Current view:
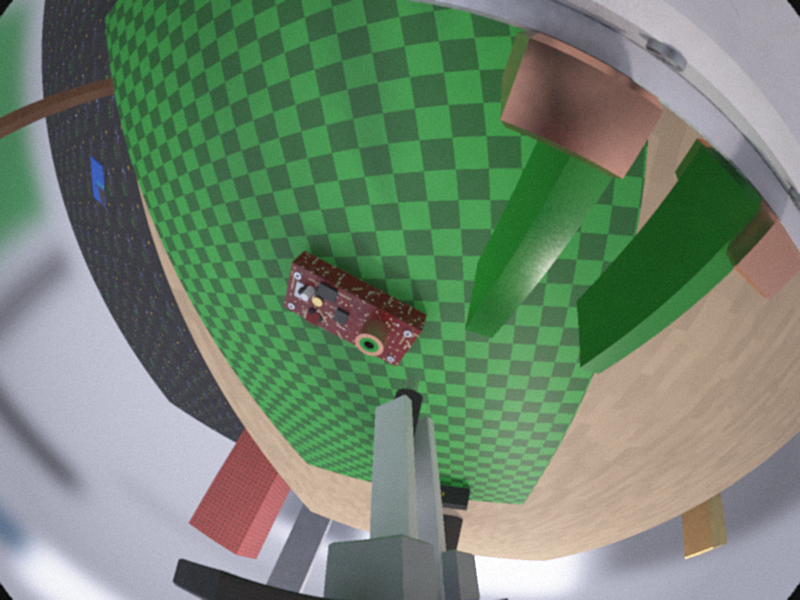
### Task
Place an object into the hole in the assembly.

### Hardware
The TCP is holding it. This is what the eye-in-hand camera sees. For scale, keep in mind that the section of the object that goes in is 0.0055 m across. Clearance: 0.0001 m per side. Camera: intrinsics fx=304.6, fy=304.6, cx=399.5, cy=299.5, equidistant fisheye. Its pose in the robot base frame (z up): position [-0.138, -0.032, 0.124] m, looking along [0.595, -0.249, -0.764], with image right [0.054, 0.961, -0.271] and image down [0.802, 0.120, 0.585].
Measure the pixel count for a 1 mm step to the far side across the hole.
1.3
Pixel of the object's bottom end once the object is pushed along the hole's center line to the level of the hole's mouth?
(421, 353)
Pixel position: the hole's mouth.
(368, 345)
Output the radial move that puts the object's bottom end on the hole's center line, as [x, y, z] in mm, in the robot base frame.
[0.5, -27.2, 0.0]
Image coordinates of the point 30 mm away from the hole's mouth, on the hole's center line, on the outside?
(346, 391)
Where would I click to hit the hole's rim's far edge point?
(367, 348)
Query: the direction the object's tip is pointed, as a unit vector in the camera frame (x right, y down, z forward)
[0.23, -0.63, 0.74]
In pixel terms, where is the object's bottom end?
(414, 376)
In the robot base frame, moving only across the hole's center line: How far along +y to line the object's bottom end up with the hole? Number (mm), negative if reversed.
-27.2
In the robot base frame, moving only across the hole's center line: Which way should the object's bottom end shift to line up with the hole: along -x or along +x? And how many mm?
+x, 0.5 mm
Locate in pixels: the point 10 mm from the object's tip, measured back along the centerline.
(409, 394)
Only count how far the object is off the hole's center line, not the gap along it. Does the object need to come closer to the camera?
No.
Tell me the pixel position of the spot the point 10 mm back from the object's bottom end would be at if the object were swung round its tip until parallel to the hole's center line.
(408, 393)
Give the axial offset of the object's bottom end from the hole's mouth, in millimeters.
14.6 mm
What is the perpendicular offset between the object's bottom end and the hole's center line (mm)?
27.2 mm
